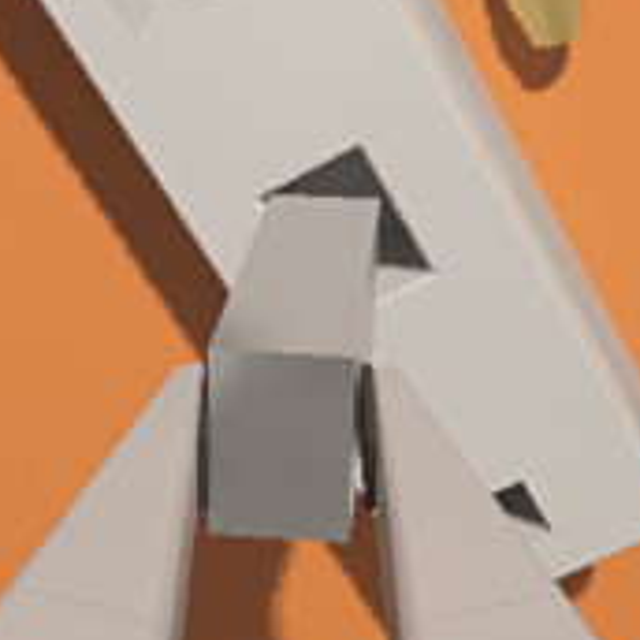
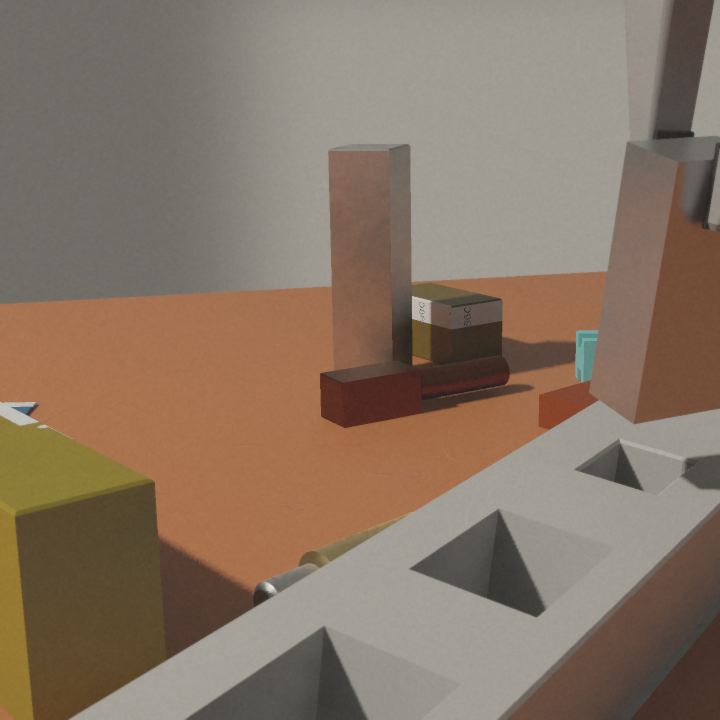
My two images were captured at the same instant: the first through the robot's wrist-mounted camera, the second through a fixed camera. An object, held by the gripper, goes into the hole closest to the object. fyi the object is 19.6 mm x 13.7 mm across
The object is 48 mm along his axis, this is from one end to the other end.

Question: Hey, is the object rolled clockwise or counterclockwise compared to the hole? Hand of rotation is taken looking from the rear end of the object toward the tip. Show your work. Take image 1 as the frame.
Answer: Across its tip, its midline runs from x=269, y=267 to x=376, y=273
Matched to the hole, that would run from x=276, y=293 to x=370, y=247
So it's rolled about 30° clockwise
Answer: Clockwise

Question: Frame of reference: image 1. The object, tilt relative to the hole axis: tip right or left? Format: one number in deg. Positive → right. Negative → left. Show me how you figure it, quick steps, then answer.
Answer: Tip at x=322, y=270
30 mm back along its center line: x=298, y=369
If it were straight, that would be at x=322, y=388
The difference has a component of 23.2 px left
At about 9.35 px/mm, that's 23.2 / 9.35 = 2.5 mm
Its rear end leans asin(2.5 / 30) = 5° that way, so its tip points right
Answer: 5

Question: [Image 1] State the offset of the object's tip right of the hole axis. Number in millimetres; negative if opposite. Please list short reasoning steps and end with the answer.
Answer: Tip at x=322, y=270, hole at x=347, y=237
Gap along the axis ≈ 14.6 mm
Pushed straight in, it lands at x=323, y=226
Its miss has a component of 23.8 px left
Scale that way ≈ 7.28 px/mm
Offset = 23.8 / 7.28 = 3.3 mm
Answer: -3.3

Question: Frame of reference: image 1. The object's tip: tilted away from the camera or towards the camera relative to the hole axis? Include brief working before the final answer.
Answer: If it were straight, the object would be seen about 25° from end-on
It's seen about 21° from end-on
Its rear end leans 25 - 21 = 4° towards the camera, so its tip points away from the camera
Answer: Away

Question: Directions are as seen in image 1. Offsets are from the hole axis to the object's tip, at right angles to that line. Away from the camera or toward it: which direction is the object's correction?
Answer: Away from the camera.

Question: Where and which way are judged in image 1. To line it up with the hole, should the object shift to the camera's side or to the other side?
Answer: the other side

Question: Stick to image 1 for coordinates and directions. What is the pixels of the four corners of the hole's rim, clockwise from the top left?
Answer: x=259, y=200, x=359, y=148, x=432, y=274, x=335, y=323

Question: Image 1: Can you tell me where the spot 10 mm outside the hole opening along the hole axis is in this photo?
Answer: x=348, y=268

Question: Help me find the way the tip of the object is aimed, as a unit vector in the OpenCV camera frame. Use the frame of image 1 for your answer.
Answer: [0.09, -0.32, 0.94]

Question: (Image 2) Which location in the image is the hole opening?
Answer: x=637, y=465

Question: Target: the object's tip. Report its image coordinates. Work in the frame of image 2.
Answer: x=653, y=400

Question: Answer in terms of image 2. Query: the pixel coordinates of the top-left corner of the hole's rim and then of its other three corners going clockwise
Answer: x=578, y=469, x=620, y=440, x=694, y=461, x=656, y=493

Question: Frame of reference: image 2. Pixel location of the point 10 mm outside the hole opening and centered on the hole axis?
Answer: x=645, y=416

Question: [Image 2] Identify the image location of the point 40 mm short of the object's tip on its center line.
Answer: x=690, y=191

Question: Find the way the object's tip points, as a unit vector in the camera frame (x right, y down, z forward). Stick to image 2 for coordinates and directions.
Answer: [-0.06, 0.91, 0.41]

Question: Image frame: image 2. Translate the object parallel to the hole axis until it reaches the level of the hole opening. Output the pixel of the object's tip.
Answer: x=641, y=473

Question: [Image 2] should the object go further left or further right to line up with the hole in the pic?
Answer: further left
